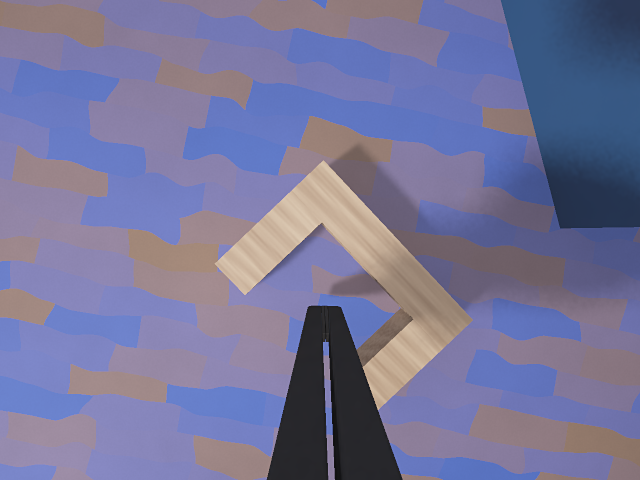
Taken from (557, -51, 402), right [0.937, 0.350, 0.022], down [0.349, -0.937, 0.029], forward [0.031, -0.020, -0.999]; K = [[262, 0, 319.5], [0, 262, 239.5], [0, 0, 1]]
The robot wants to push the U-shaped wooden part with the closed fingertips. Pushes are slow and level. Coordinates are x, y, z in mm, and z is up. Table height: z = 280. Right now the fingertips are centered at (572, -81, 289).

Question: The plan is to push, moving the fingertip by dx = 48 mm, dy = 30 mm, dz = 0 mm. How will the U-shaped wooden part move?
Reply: It slides, and turns counterclockwise by about 20° (seen from above).

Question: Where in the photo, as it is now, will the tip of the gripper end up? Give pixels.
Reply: (449, 283)

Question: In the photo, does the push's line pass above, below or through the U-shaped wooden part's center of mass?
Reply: Below it
